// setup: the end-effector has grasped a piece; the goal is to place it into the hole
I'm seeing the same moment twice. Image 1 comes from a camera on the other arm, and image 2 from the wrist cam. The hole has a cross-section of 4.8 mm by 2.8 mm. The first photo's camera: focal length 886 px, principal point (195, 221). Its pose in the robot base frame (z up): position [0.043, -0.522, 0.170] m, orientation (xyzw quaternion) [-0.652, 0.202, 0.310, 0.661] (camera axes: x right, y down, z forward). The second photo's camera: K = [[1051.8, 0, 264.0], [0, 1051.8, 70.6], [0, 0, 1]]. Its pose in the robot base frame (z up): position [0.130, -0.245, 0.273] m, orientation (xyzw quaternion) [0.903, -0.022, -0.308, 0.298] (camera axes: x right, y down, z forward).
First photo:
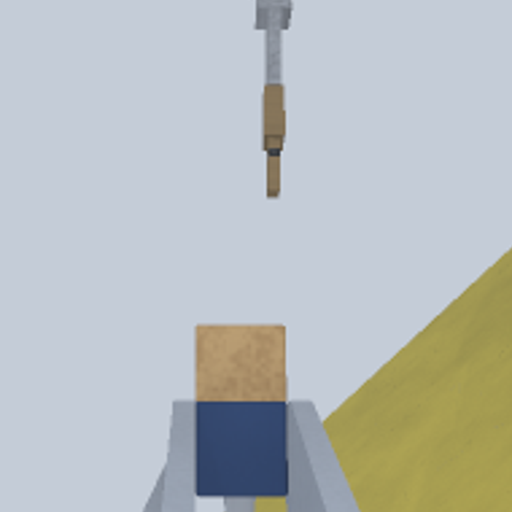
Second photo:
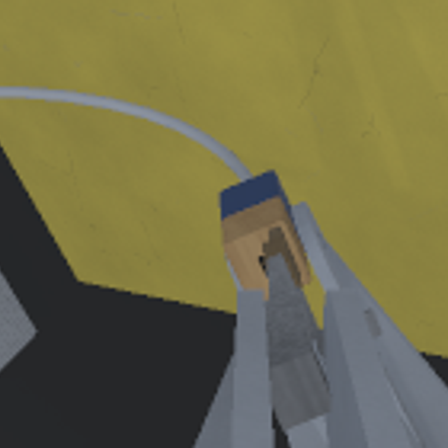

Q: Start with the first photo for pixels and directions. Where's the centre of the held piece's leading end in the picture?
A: (273, 193)

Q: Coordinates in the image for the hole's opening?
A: (238, 326)

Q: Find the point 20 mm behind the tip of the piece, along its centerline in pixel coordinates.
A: (273, 95)

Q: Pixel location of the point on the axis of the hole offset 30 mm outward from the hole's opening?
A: (236, 138)

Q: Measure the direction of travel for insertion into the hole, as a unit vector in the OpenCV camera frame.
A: [0.00, 0.99, -0.16]

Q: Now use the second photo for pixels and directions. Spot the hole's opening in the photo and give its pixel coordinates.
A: (267, 264)

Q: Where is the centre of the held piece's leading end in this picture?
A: (278, 238)

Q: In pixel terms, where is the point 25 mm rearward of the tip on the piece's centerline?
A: (285, 289)

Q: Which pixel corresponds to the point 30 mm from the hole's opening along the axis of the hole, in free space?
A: (281, 353)

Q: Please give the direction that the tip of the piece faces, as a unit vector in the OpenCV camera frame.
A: [-0.02, -0.14, 0.99]

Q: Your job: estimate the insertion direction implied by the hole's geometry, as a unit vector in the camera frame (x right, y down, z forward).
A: [-0.07, -0.33, 0.94]

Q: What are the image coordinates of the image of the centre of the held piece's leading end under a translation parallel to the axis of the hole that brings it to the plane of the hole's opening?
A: (267, 176)

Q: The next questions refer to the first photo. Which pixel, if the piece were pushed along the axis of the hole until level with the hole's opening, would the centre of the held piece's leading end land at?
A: (275, 331)

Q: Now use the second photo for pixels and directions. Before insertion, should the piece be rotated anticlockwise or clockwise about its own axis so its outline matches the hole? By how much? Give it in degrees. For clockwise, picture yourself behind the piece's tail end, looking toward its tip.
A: Hard to tell from this view: somewhere between 22 degrees clockwise and 18 degrees anticlockwise. A closer look or another angle would help.

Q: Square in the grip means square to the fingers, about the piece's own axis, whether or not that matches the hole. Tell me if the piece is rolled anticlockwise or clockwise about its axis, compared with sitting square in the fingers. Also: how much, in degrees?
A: Can't tell exactly from this view: probably between 1 degree clockwise and 40 degrees anticlockwise. A closer look or another angle would help.

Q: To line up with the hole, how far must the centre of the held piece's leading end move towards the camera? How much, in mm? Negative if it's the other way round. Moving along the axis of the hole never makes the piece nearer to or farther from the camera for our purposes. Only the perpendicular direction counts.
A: -19.0

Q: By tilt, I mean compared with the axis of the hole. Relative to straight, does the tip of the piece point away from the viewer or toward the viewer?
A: away

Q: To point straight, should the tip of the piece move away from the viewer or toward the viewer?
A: toward

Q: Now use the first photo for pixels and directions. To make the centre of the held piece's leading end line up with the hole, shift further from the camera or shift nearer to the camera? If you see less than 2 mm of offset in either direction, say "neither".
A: nearer

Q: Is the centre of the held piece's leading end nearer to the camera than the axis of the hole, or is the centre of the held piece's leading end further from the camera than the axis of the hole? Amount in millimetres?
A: 18.2 mm further
